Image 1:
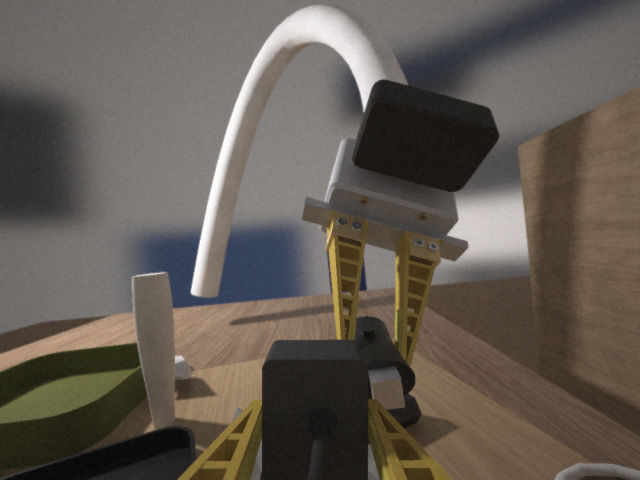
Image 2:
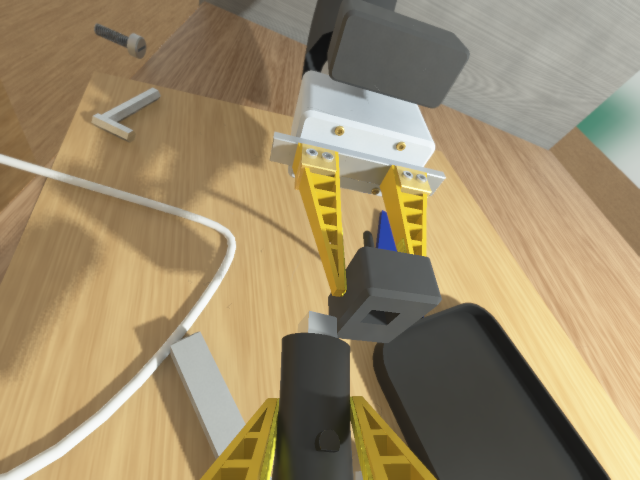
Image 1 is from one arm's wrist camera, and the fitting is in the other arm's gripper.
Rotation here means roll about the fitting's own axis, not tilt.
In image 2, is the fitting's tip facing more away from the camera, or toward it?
Away
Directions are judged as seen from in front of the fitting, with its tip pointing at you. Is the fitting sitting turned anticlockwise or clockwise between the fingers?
Anticlockwise
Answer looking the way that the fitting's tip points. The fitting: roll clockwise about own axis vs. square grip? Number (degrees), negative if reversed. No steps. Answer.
24
